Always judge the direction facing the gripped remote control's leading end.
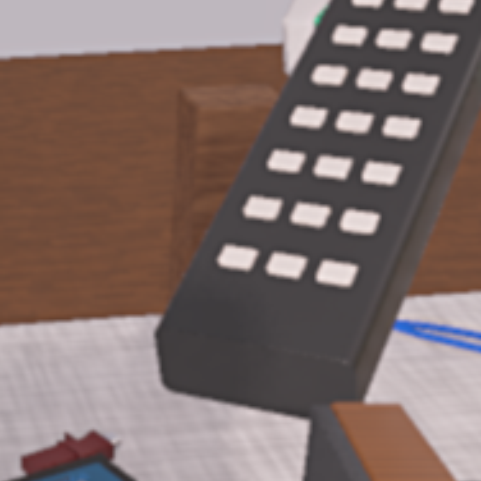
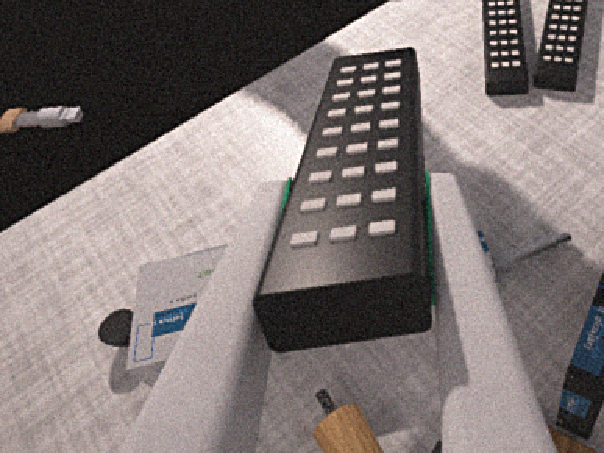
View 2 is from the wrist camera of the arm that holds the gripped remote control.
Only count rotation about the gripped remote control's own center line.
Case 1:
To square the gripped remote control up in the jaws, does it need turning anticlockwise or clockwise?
anticlockwise

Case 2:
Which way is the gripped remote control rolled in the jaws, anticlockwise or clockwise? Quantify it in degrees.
clockwise, 7 degrees

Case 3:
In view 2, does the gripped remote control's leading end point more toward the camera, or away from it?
away
